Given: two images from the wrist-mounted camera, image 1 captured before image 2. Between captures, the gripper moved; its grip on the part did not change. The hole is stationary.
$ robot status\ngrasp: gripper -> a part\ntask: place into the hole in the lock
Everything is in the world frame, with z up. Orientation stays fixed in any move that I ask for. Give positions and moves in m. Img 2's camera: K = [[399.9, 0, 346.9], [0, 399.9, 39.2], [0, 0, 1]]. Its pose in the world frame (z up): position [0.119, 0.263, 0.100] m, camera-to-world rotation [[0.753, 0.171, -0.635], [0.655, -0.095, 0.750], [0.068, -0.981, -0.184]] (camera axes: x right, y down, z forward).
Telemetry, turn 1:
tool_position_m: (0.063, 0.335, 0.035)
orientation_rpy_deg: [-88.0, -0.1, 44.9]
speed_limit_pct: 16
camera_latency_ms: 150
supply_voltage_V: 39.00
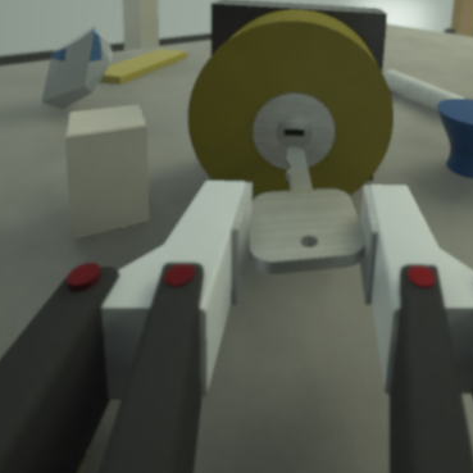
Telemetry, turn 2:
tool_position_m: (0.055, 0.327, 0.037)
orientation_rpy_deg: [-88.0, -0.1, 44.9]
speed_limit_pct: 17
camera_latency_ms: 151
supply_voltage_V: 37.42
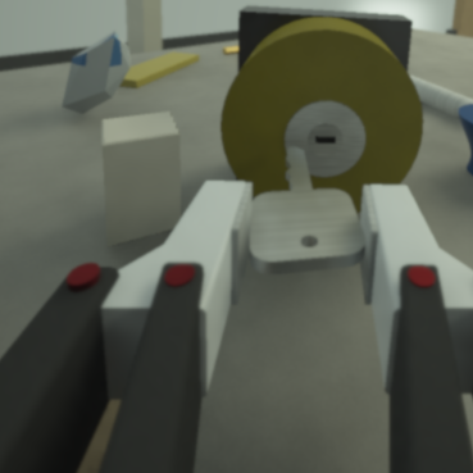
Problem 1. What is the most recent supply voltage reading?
37.42 V
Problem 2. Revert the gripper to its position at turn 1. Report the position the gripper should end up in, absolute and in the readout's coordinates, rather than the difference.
(0.063, 0.335, 0.035)
